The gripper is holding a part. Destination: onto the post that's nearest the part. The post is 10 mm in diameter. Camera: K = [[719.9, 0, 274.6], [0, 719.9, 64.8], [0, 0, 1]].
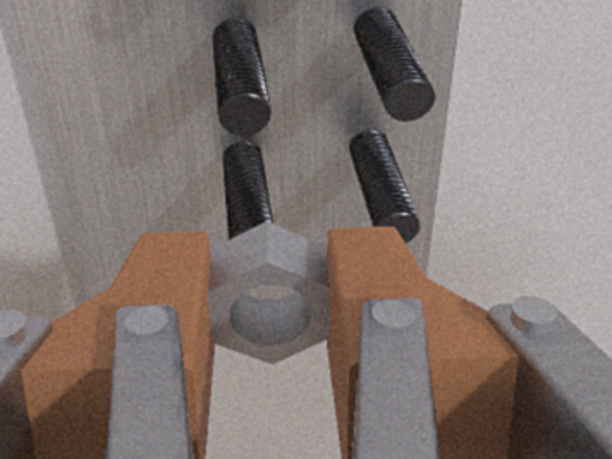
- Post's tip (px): [245, 116]
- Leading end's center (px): [269, 271]
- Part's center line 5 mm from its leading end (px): [269, 296]
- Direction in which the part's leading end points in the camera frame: [-0.02, -0.45, 0.89]
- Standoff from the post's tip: 33.8 mm
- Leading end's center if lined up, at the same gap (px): [263, 257]
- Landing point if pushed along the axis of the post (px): [249, 128]
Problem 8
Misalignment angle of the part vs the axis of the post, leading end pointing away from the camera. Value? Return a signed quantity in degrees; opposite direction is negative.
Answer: +6
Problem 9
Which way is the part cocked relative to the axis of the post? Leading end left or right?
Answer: Right
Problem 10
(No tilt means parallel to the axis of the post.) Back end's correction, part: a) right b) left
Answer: a
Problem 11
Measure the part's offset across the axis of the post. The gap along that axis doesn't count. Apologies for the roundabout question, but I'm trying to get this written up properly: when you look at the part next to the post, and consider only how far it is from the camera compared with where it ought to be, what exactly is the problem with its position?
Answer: It's too far from the camera
